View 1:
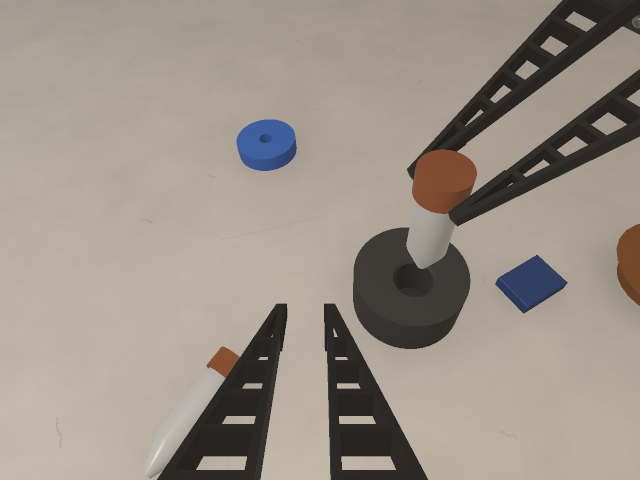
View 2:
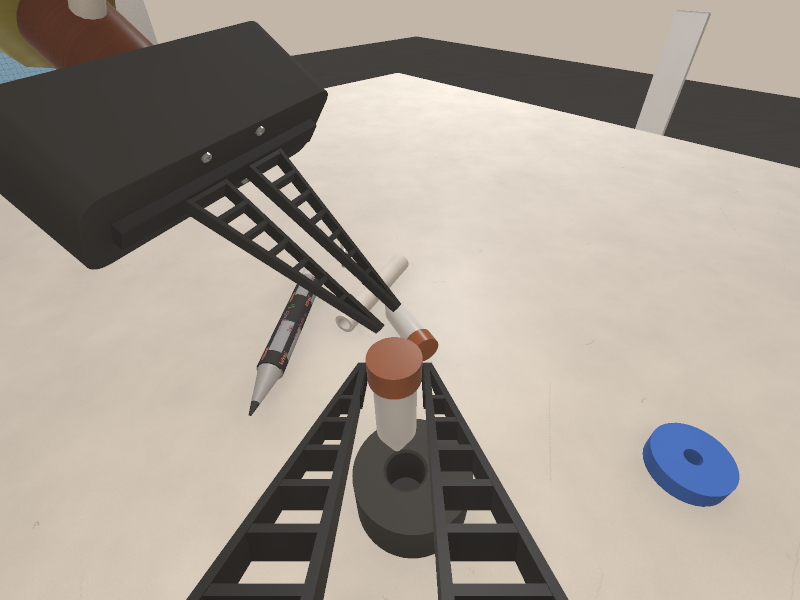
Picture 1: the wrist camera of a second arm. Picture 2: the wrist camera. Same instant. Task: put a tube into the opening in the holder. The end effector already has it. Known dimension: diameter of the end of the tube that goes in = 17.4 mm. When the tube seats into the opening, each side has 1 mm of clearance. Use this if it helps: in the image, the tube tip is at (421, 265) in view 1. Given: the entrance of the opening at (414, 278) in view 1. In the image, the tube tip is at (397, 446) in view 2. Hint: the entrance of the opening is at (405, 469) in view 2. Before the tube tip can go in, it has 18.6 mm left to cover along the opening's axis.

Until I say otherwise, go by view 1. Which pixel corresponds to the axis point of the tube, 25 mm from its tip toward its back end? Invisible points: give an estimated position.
(429, 233)
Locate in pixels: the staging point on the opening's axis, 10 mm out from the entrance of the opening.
(416, 267)
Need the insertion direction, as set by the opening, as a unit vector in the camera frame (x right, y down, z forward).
[0.06, 0.58, 0.81]
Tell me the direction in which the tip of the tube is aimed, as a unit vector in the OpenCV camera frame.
[0.06, 0.58, 0.81]
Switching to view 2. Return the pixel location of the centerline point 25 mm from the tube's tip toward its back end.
(396, 415)
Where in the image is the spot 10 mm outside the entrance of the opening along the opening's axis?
(405, 459)
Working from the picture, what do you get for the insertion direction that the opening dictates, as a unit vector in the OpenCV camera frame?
[0.00, 0.76, 0.65]
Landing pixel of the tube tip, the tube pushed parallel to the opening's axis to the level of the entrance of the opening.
(397, 467)
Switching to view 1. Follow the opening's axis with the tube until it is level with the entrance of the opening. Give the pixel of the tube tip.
(416, 285)
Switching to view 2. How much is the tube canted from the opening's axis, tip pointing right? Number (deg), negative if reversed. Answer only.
0
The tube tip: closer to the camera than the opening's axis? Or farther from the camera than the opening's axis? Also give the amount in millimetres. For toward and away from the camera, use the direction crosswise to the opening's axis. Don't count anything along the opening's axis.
1.5 mm farther
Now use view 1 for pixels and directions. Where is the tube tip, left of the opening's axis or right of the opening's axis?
Right
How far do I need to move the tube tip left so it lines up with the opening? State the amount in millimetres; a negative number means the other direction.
1.9
